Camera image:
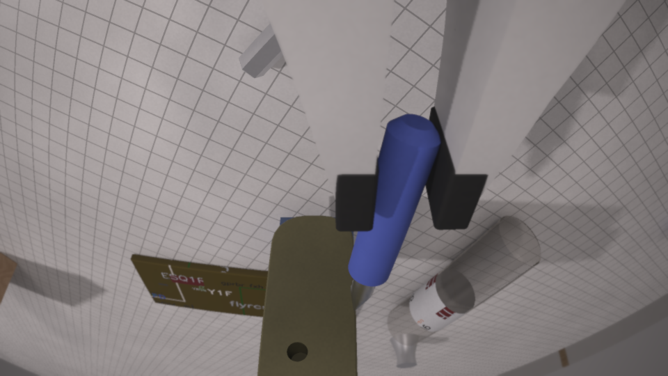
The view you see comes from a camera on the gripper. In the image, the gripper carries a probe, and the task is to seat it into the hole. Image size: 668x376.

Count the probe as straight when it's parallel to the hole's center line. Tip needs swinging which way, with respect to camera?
Away from the camera.
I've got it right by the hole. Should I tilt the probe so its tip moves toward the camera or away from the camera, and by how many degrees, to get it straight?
Tip away from the camera, 8°
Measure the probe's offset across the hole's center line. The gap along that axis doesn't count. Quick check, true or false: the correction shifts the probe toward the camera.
True
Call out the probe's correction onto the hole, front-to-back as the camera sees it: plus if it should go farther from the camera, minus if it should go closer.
-6.0 mm
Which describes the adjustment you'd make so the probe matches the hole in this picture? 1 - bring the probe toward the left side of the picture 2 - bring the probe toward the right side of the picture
1
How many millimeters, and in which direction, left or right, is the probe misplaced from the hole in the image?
16.1 mm, right
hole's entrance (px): [297, 351]
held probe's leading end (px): [354, 309]
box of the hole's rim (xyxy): [286, 342, 307, 361]
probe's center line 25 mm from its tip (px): [378, 242]
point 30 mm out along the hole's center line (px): [283, 307]
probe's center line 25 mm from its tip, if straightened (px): [358, 258]
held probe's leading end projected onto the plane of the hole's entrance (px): [353, 326]
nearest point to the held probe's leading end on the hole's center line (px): [292, 337]
